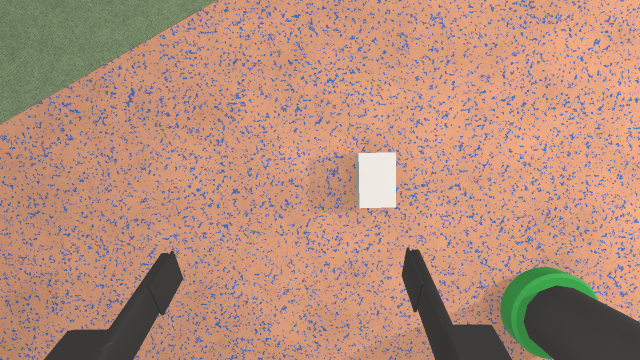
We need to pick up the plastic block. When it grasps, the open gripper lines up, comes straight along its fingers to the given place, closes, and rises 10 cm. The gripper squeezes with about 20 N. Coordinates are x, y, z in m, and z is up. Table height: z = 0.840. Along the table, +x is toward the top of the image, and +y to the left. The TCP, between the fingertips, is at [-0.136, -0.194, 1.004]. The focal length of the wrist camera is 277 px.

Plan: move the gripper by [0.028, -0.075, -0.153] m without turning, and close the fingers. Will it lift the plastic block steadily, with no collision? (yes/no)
yes

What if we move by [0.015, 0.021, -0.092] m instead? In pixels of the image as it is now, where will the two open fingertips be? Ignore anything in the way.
[210, 202] and [341, 201]

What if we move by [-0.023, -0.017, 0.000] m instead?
[216, 312] and [438, 310]
